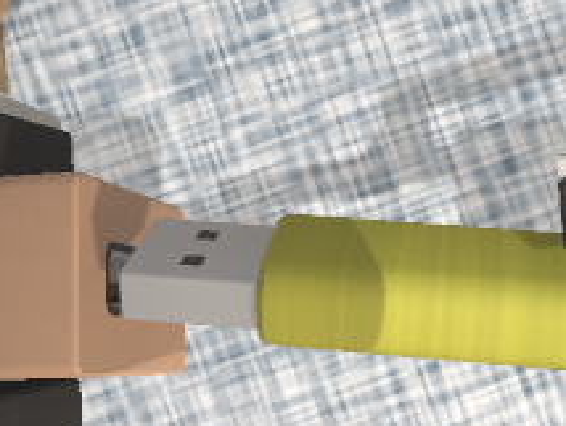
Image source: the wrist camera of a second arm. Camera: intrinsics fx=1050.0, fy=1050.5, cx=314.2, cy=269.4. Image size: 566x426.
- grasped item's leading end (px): (139, 265)
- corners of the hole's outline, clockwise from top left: (109, 249), (163, 261), (164, 312), (109, 306)
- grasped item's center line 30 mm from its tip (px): (478, 292)
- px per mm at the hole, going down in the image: 10.5
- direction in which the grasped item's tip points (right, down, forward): [-0.99, -0.08, 0.12]
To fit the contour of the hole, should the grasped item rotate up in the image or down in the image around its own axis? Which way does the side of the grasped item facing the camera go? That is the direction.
up
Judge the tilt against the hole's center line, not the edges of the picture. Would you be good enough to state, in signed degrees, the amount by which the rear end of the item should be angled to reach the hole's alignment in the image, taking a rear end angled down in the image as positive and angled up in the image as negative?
-7°
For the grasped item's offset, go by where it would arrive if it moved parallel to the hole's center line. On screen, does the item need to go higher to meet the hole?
No
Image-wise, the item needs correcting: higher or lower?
Lower
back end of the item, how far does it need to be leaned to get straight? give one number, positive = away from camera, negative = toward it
-7°
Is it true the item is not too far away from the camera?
Yes
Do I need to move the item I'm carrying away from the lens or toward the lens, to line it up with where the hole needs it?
I need to move it away from the lens.
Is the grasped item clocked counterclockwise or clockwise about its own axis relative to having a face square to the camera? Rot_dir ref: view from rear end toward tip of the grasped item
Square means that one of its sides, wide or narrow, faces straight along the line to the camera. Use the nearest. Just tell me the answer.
counterclockwise
